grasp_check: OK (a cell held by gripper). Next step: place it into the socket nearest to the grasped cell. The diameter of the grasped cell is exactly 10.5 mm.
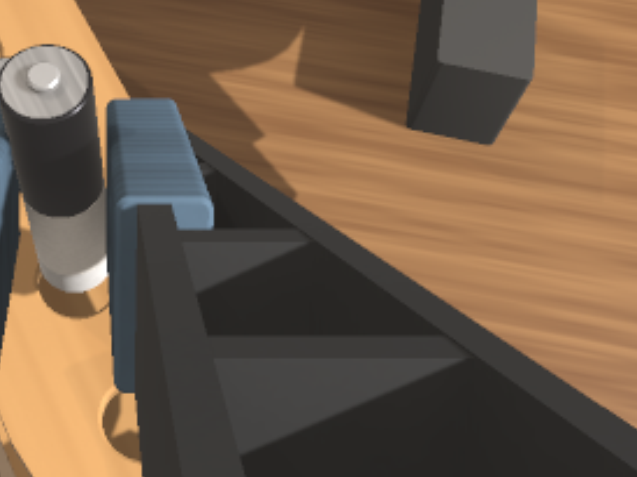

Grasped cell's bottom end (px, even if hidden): (76, 259)
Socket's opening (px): (76, 280)
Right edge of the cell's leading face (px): (111, 258)
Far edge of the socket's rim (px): (75, 245)
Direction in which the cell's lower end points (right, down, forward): [0.07, 0.51, 0.86]
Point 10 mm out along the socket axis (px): (75, 249)
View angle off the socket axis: 25°
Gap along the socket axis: 7 mm
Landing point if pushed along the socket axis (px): (76, 279)
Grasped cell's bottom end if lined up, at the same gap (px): (76, 259)
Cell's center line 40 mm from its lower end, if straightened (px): (74, 100)
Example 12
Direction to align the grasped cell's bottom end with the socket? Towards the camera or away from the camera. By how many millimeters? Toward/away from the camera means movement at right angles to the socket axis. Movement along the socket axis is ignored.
0 mm
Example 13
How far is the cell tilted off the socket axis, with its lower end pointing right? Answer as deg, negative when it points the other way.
4
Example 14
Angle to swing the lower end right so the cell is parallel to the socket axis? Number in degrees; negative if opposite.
-4
